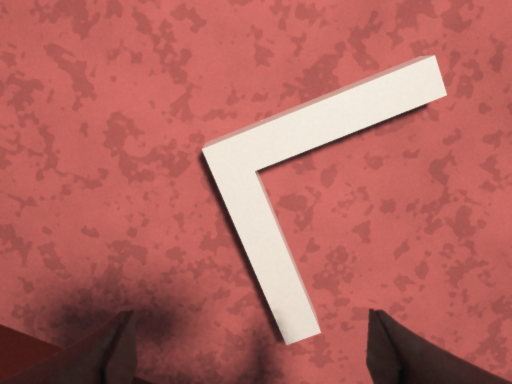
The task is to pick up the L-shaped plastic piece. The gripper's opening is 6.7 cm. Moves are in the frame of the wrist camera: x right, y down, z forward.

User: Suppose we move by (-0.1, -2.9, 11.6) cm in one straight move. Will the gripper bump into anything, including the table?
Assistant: No

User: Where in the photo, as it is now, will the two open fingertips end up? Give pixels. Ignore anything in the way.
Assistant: (186, 217) and (316, 217)

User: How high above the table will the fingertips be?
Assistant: 3.9 cm
